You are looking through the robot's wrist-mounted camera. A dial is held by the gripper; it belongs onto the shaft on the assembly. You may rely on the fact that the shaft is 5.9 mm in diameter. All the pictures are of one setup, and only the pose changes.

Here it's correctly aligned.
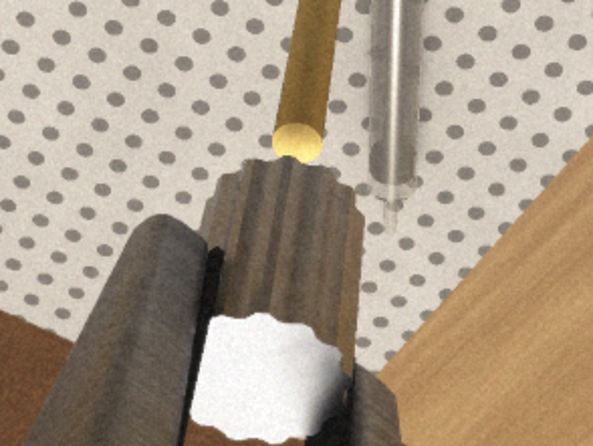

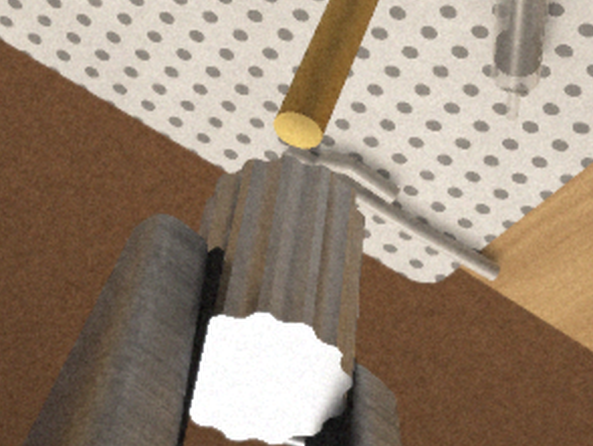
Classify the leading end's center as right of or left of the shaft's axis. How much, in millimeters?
2.5 mm right
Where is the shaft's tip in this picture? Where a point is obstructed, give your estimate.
(297,130)
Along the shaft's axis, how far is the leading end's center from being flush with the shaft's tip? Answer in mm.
12.2 mm

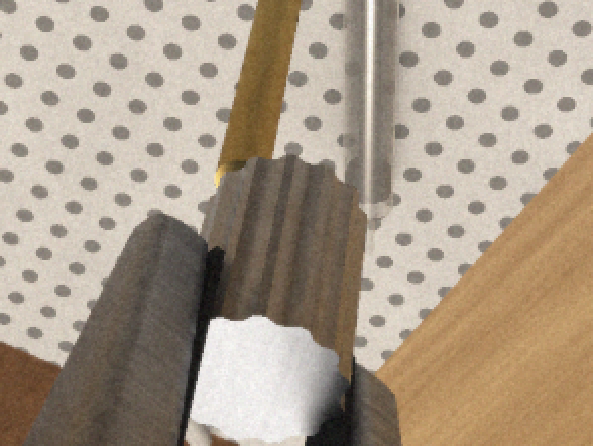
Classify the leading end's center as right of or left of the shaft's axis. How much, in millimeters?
5.7 mm right
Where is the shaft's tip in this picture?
(241,181)
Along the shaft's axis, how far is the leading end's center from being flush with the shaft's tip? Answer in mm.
5.0 mm

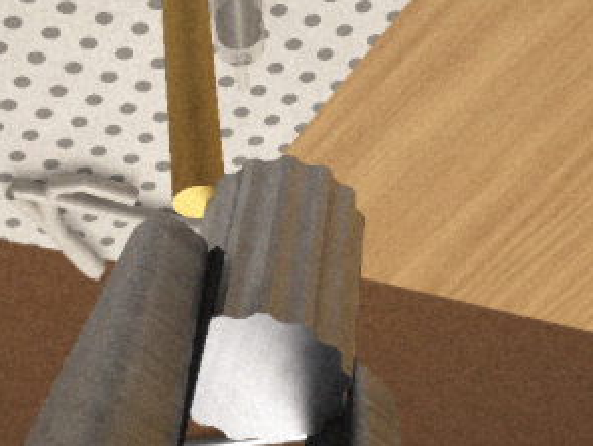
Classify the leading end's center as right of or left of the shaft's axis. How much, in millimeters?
8.9 mm right
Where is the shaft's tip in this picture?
(199,201)
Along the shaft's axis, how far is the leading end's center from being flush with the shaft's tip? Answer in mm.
4.4 mm

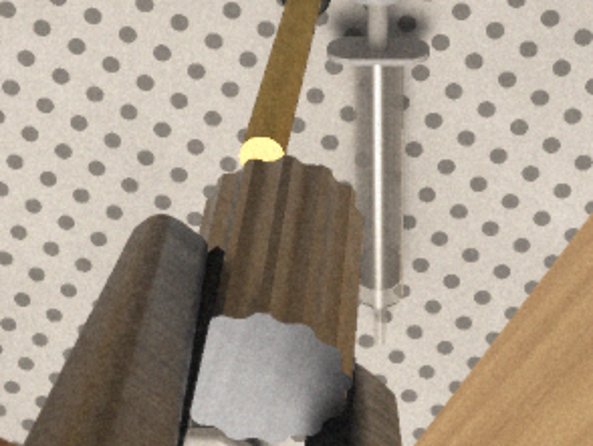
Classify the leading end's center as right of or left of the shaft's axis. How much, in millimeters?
4.3 mm right
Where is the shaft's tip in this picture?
(261,157)
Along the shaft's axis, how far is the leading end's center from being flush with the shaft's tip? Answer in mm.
26.5 mm

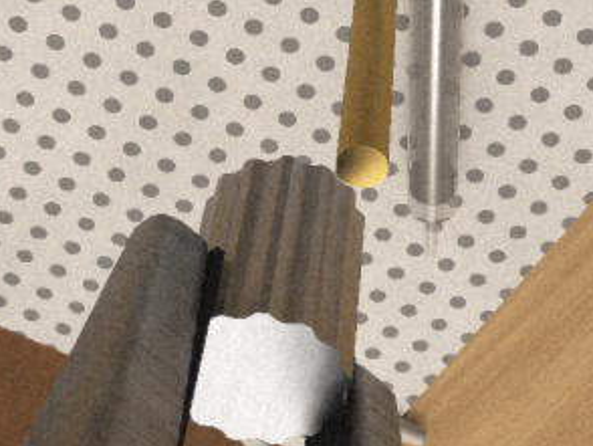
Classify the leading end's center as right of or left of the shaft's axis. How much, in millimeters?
7.6 mm left
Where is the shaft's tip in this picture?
(361,167)
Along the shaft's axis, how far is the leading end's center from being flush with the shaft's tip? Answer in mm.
6.6 mm

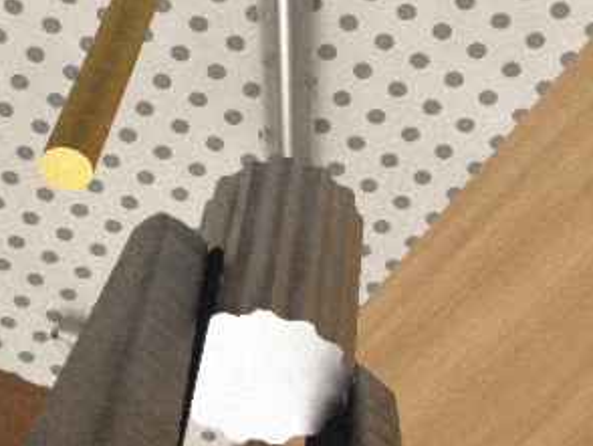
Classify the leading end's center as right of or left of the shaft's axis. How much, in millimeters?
23.8 mm right
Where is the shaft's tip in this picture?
(65,169)
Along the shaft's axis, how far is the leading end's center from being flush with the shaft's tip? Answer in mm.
2.2 mm

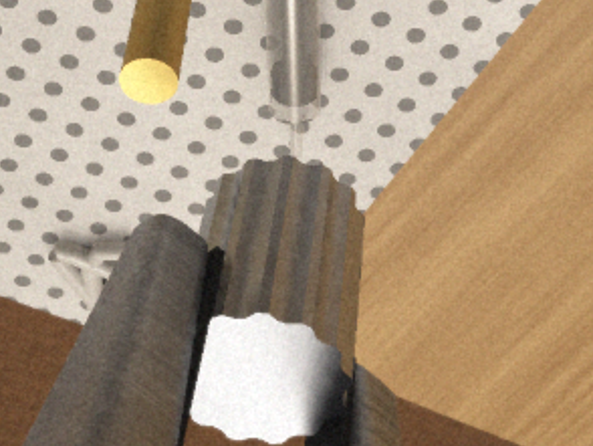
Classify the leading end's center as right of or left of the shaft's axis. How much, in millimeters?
15.4 mm right
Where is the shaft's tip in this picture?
(148,81)
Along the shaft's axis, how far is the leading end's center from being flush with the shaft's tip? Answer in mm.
2.6 mm
